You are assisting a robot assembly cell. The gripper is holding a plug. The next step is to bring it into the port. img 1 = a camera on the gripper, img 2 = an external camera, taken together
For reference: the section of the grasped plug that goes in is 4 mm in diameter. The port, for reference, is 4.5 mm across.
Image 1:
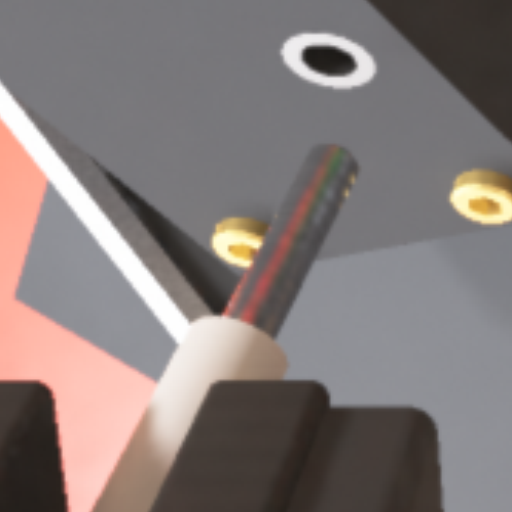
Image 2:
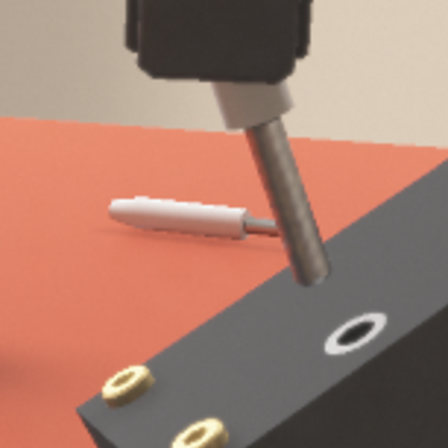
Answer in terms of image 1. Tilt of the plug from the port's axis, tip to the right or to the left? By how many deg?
9.1° right
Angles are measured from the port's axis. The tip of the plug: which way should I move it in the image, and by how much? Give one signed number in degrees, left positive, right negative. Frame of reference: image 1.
9.1°
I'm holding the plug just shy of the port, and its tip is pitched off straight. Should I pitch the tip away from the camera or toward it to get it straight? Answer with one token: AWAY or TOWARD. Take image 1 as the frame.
TOWARD
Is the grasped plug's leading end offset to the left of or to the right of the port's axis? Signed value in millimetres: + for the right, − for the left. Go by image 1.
3
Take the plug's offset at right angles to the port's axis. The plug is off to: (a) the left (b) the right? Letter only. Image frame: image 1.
b
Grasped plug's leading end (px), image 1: (336, 156)
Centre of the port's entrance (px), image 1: (329, 60)
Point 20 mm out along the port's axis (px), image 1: (260, 288)
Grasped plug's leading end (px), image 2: (315, 280)
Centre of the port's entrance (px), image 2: (355, 333)
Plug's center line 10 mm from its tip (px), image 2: (284, 190)
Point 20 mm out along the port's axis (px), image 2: (269, 172)
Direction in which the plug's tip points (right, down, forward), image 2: [0.30, 0.94, 0.13]
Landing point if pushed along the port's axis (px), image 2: (350, 346)
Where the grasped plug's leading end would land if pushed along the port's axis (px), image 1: (362, 66)
